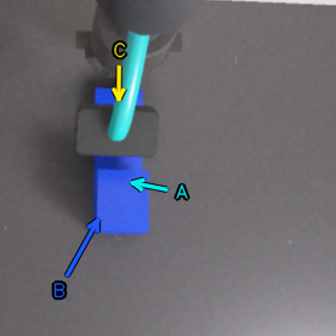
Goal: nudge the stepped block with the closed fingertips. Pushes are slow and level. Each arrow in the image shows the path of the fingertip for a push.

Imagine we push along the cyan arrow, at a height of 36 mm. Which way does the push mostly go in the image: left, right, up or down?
left

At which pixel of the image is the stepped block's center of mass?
(119, 182)

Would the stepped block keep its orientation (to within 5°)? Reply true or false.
true
